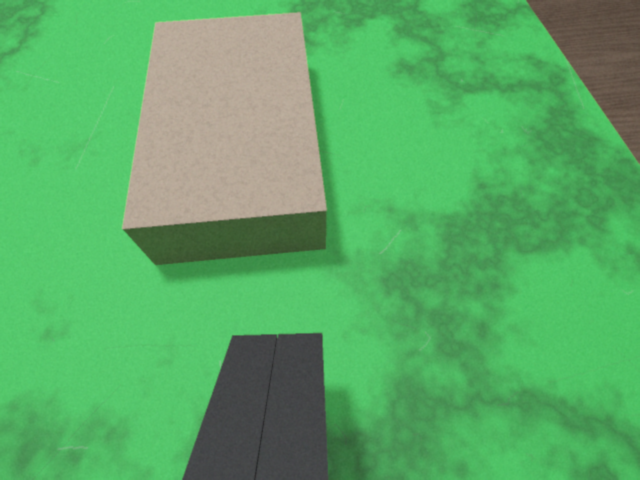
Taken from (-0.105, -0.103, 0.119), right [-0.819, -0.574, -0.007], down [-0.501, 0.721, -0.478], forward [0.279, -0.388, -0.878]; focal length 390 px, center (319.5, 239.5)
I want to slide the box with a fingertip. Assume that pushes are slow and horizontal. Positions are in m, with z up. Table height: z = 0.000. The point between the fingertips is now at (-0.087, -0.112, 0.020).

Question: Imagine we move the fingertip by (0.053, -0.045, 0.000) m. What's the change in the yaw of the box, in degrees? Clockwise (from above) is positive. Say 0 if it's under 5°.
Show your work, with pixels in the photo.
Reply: The push goes from (280, 371) to (237, 158).
In the photo, it goes mostly up.
The center of mass is at (234, 127). Projected to the push's height, it's at (230, 111).
The push's line passes through the center of mass.
Pushing up, through the center of mass, slides it with almost no turn.
Answer: 0
